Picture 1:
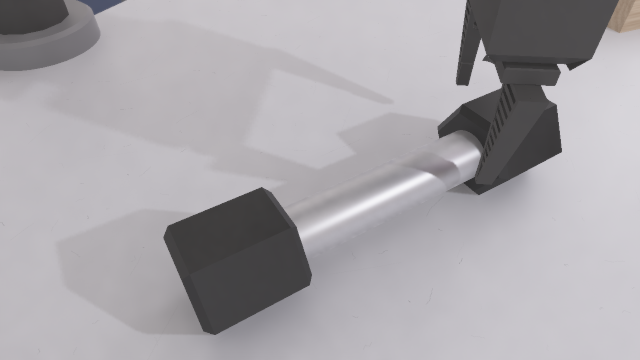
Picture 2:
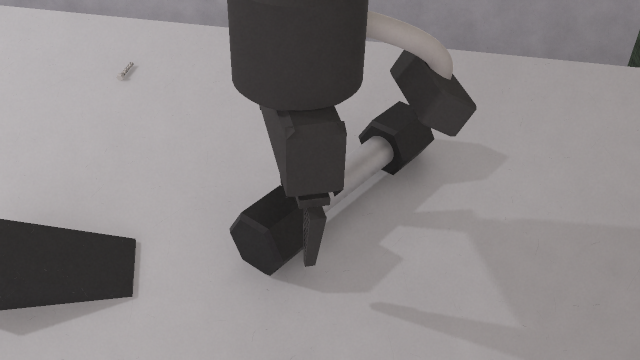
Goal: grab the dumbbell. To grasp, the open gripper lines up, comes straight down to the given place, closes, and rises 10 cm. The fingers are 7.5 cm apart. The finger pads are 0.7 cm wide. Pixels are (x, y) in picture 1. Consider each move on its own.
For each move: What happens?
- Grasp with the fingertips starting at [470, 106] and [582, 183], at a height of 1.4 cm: It swings in the fingers, since they grip too far from its center of mass.
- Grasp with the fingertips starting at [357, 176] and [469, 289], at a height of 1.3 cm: It's held firmly, and lifts cleanly.
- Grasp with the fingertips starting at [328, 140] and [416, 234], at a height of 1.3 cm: It's held firmly, and lifts cleanly.
